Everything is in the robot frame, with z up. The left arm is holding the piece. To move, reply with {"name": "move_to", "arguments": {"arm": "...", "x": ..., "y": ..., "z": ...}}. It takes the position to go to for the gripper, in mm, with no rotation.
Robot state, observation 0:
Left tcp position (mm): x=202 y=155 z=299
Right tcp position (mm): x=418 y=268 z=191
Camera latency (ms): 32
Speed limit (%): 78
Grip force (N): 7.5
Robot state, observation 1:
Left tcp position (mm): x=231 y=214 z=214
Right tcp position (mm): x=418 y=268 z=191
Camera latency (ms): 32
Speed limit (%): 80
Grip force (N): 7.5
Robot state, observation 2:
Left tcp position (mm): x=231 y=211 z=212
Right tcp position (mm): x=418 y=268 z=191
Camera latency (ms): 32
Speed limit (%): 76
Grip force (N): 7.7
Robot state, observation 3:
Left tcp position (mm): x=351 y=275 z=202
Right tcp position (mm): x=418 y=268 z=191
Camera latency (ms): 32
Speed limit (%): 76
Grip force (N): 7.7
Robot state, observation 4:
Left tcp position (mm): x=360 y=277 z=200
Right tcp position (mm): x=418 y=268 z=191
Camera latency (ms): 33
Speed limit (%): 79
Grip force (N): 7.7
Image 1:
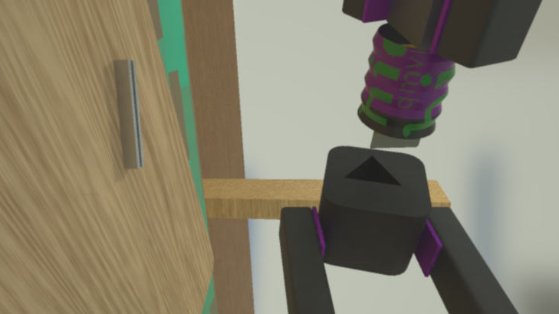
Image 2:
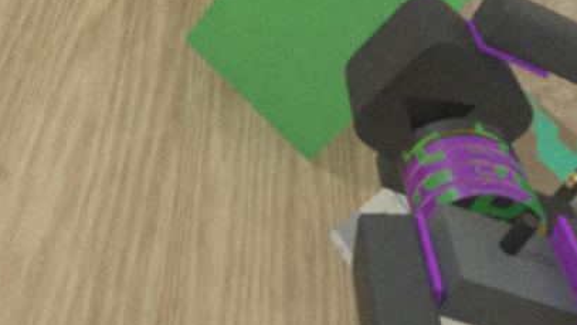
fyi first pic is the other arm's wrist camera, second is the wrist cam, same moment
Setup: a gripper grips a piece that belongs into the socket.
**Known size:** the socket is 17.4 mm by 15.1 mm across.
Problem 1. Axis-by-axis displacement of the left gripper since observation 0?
x=158 y=122 z=-99
